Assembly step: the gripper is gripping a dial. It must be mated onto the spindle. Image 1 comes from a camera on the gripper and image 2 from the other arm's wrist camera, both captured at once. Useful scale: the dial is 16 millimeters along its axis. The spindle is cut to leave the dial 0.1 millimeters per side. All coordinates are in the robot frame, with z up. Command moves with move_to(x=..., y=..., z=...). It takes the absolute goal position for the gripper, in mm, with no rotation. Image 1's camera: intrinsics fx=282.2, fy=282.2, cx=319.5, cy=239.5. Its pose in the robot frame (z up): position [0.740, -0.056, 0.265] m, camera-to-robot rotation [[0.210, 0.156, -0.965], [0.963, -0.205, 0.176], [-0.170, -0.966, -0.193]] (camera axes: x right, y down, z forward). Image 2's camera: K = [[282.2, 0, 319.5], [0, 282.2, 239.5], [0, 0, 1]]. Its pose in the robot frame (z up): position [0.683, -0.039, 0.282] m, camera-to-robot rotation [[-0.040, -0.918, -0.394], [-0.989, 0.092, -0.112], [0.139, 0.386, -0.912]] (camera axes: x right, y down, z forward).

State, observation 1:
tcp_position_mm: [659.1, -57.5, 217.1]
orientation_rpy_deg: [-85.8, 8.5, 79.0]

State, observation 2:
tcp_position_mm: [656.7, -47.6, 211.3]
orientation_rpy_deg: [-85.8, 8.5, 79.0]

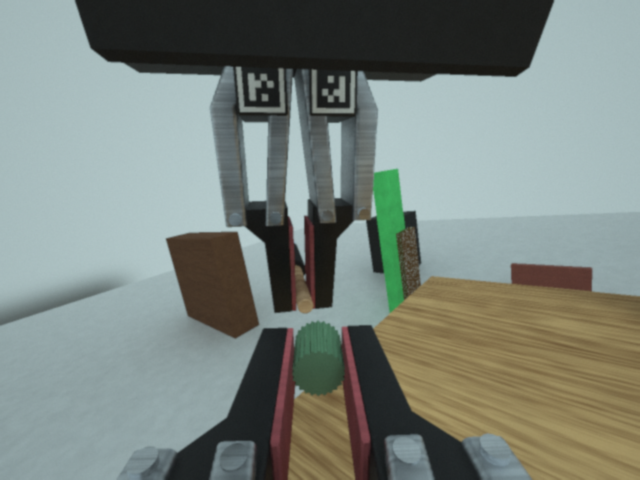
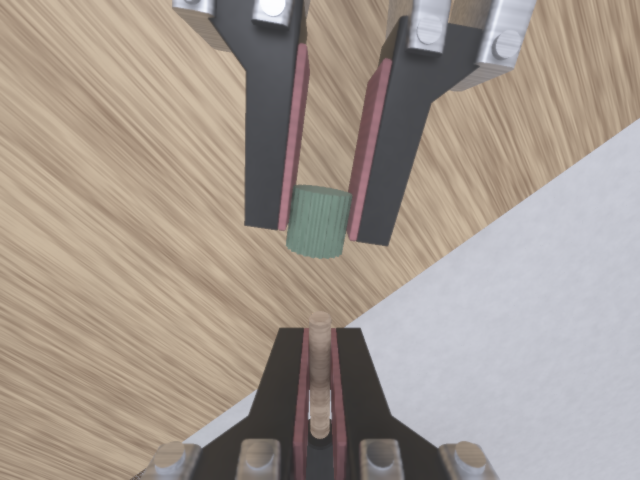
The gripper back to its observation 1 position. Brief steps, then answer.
Now at [656.7, -47.6, 211.3]
Move by [2.4, -9.9, 5.8]
x: 656.7 + 2.4 = 659.1
y: -47.6 - 9.9 = -57.5
z: 211.3 + 5.8 = 217.1
So: move_to(x=659.1, y=-57.5, z=217.1)
